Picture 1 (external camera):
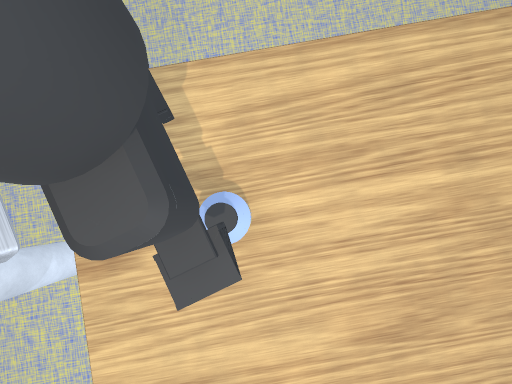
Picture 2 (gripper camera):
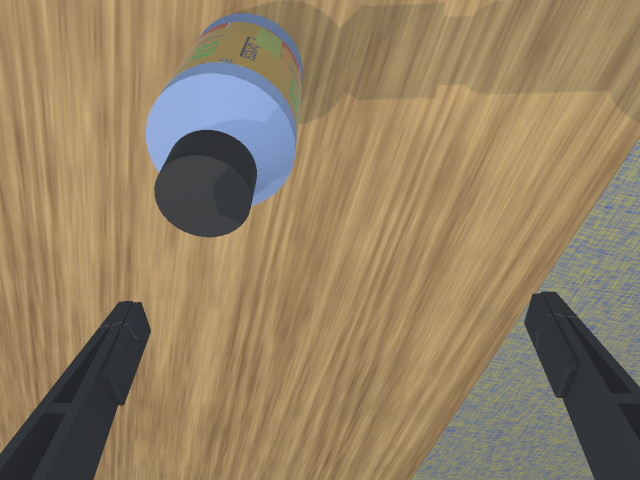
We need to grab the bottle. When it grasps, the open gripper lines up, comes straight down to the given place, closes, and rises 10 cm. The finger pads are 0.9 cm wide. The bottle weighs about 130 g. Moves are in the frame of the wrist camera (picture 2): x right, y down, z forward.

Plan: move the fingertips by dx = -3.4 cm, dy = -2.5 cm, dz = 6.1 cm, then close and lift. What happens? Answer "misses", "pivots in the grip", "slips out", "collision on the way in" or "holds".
slips out

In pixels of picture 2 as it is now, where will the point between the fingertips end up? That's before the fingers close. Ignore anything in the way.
[227, 211]
